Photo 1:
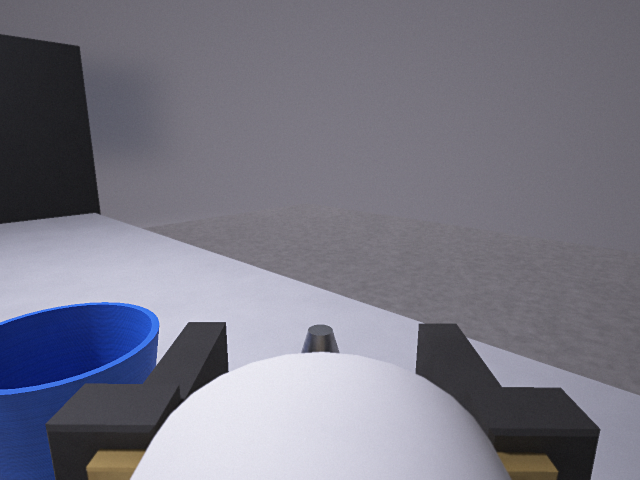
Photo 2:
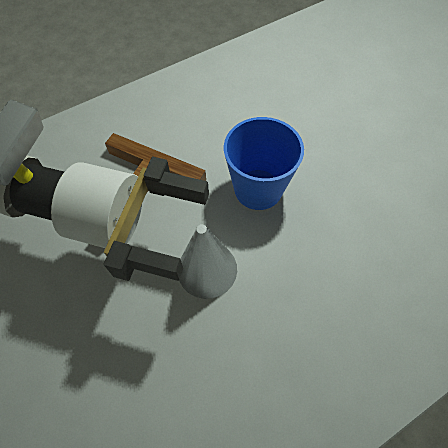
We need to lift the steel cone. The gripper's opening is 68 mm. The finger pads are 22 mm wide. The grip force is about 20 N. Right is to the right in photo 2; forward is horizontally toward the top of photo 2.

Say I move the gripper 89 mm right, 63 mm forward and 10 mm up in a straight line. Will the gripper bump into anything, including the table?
Yes.
